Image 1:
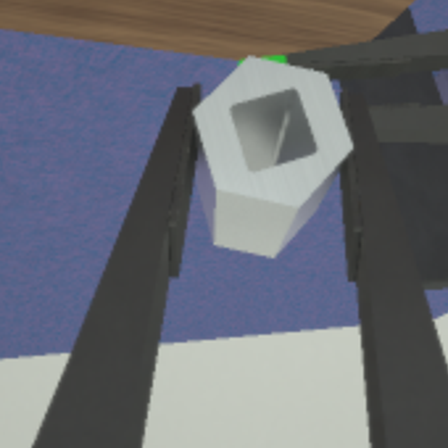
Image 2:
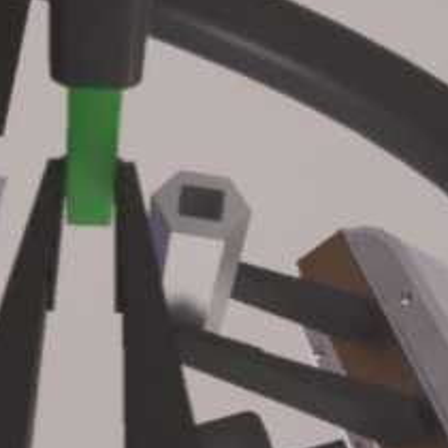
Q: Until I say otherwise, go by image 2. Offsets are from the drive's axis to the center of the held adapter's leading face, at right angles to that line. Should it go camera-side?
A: Yes.
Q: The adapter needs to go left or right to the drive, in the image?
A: Left
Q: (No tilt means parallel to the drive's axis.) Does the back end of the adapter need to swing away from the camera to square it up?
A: Yes
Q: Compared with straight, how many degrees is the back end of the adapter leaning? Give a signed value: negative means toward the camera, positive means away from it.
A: -3.2°
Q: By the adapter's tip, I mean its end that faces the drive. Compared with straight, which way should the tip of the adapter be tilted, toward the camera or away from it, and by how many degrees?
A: Toward the camera, 3.2°
